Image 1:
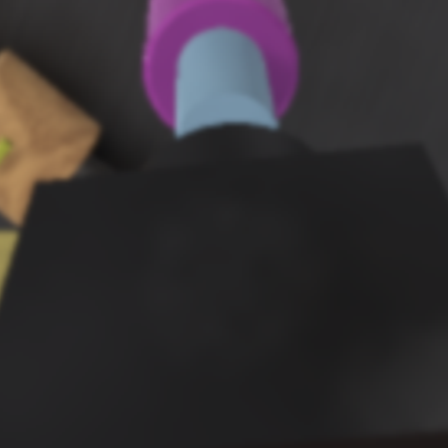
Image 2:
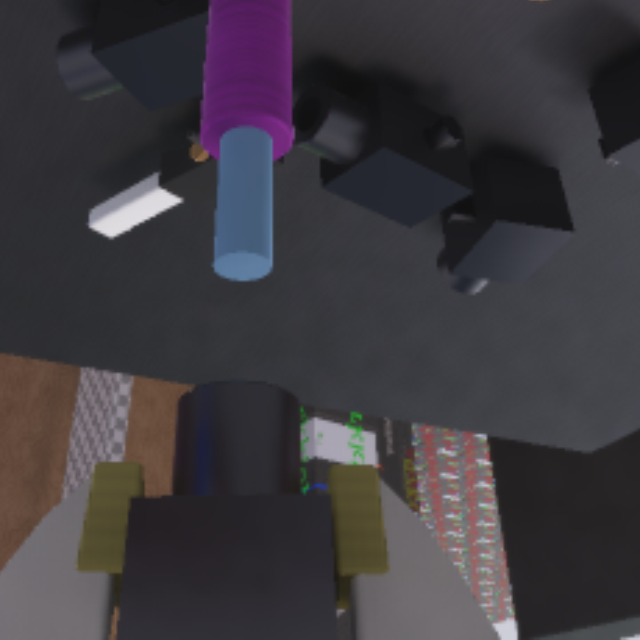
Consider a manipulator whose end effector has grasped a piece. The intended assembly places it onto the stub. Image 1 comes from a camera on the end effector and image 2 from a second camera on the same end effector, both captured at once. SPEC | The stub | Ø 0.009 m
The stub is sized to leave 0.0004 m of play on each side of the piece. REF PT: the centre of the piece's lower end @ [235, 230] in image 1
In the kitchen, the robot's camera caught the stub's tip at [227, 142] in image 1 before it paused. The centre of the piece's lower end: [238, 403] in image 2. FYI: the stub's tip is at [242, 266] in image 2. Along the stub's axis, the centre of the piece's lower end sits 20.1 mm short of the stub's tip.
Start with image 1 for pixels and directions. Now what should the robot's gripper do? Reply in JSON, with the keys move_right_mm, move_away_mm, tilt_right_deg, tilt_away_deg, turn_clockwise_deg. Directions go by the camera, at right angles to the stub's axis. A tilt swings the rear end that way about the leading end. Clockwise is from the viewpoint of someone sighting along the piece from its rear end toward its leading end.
{"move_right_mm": 0.0, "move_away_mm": 0.0, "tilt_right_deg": 0, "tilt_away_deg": 0, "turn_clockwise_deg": 0}
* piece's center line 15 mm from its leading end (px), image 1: [242, 321]
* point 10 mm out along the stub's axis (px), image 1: [230, 182]
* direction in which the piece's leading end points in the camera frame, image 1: [0.03, -0.37, 0.93]
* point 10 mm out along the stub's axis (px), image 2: [240, 330]
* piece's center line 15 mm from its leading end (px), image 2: [235, 528]
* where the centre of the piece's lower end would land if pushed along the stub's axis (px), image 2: [242, 266]
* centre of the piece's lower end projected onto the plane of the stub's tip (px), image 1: [227, 142]
